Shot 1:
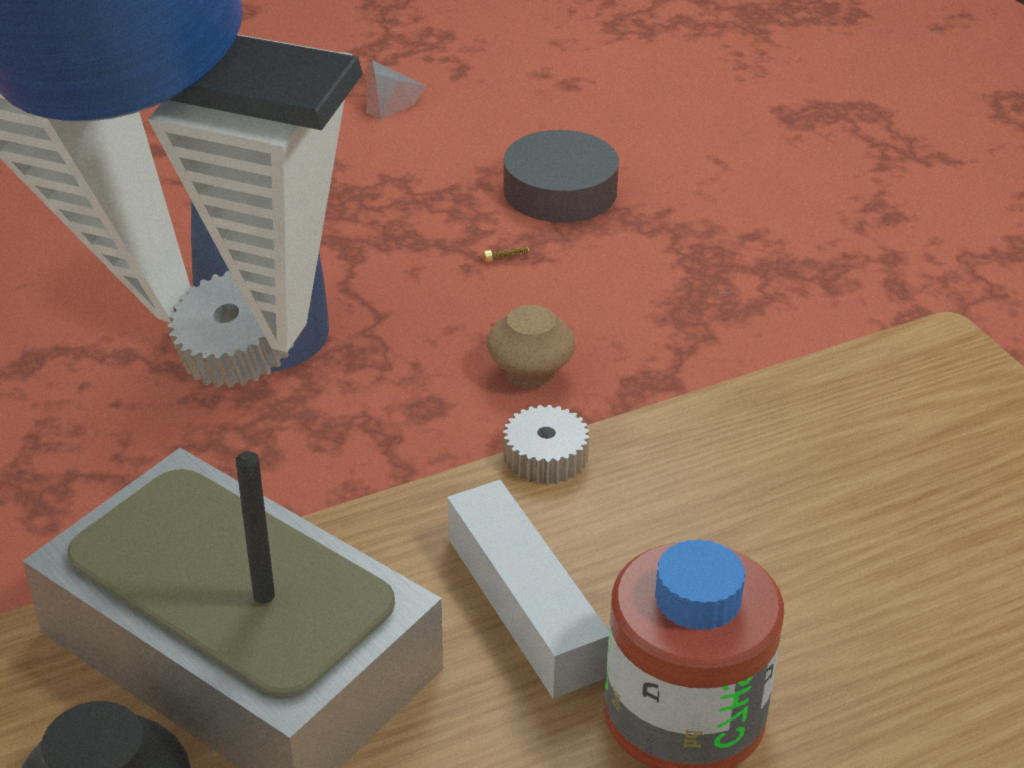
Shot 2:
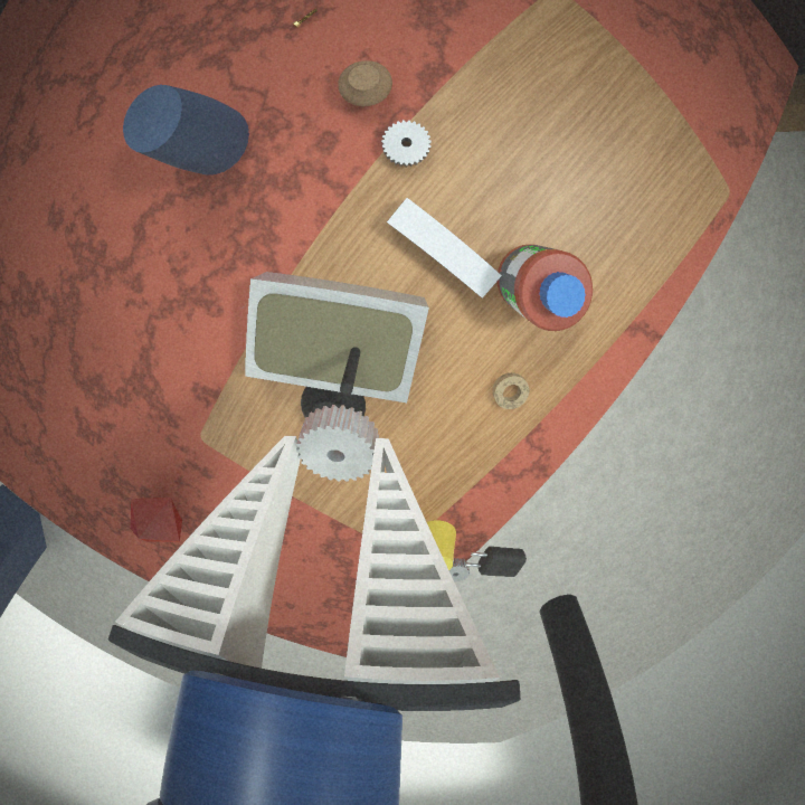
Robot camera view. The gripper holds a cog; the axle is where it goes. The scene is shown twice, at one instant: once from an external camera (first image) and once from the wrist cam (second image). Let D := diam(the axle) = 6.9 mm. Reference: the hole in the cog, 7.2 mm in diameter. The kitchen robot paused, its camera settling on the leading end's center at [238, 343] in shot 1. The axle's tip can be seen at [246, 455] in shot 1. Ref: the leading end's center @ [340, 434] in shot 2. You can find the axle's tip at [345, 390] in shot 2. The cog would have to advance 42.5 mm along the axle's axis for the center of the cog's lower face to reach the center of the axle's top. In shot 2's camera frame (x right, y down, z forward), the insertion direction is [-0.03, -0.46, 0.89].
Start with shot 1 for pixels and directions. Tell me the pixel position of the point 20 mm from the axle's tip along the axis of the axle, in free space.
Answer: [240, 403]

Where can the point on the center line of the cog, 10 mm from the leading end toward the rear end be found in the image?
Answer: [228, 318]

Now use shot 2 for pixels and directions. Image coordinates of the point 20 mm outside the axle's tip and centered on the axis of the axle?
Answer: [341, 408]

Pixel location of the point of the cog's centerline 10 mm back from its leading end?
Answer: [336, 452]

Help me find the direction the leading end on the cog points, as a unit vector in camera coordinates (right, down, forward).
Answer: [0.03, -0.64, 0.77]

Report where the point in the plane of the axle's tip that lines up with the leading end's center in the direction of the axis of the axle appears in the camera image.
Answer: [349, 390]

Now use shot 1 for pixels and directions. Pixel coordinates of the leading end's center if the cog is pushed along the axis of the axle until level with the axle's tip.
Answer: [252, 457]

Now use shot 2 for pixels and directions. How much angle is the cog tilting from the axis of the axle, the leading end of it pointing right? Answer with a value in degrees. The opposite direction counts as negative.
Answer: 0

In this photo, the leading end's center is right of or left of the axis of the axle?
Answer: Right

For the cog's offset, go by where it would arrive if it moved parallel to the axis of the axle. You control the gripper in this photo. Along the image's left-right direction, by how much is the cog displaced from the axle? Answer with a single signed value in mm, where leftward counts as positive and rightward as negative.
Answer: -1.9 mm

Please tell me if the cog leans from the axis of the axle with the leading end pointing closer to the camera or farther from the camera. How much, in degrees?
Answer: Closer, 13 degrees

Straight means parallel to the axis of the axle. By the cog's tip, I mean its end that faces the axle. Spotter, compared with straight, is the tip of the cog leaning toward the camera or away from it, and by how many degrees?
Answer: Toward the camera, 13°

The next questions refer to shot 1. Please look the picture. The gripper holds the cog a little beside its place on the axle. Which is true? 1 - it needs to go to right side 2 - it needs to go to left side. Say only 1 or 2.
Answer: 2
